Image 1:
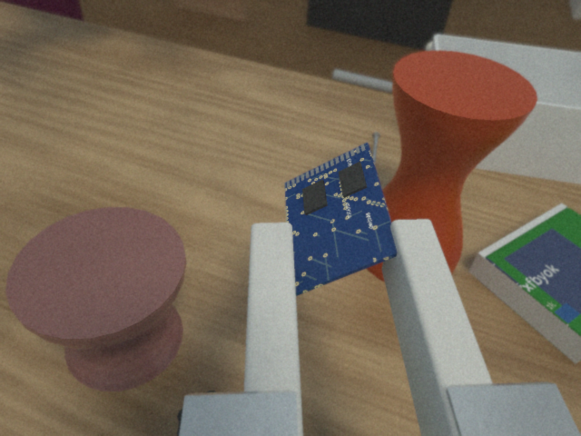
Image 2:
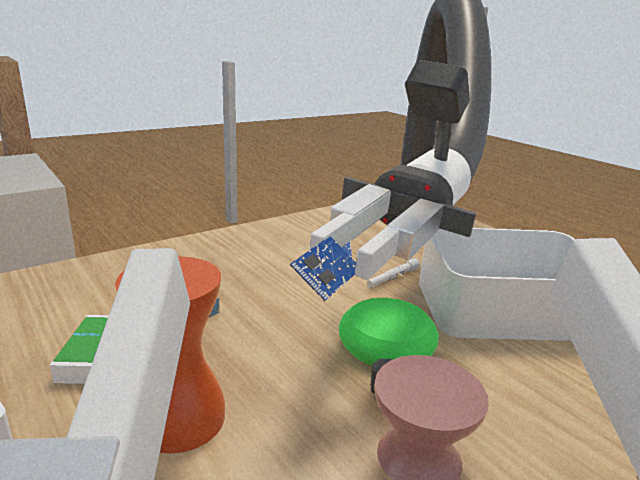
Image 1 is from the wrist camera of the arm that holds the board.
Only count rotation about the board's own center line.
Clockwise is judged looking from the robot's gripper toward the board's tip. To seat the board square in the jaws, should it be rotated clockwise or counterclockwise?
clockwise
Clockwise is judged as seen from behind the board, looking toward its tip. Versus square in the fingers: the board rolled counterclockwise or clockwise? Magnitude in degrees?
counterclockwise, 31°
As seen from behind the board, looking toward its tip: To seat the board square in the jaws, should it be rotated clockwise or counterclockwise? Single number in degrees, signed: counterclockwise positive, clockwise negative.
-31
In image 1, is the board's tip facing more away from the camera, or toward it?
away
